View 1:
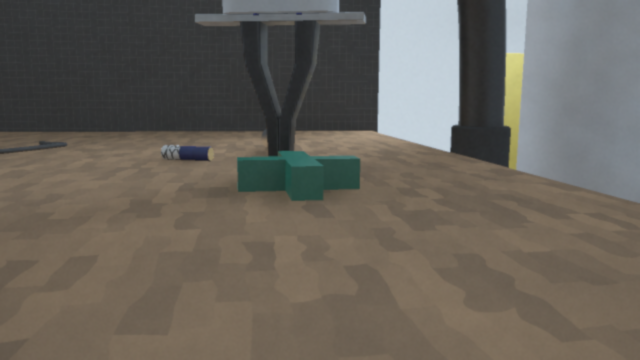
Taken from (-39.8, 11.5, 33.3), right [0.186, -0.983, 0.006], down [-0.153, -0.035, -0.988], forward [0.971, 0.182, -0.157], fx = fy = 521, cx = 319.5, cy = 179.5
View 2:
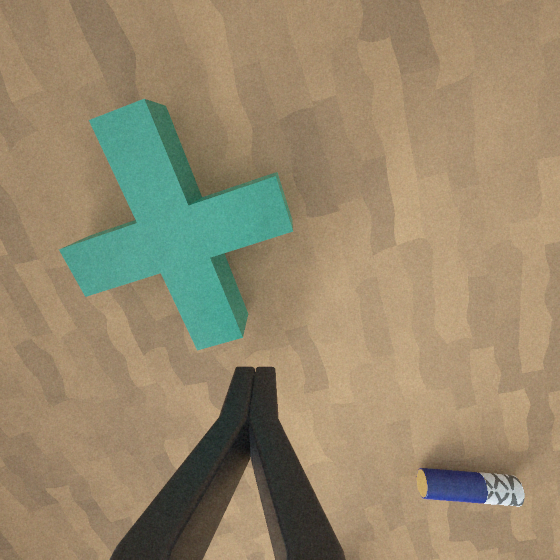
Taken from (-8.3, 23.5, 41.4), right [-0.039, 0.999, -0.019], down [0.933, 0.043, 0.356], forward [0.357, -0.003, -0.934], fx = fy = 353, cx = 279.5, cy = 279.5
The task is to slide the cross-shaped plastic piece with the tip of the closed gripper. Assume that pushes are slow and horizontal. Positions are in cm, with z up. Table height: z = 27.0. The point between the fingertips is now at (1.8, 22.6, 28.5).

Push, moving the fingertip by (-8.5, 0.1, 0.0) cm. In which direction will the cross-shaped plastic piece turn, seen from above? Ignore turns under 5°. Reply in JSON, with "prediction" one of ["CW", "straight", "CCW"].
{"prediction": "CCW"}

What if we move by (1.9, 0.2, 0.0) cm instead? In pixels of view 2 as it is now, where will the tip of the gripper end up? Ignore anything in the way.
(259, 421)

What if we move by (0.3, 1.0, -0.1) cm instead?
(278, 391)

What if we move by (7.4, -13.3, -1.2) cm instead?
(14, 474)
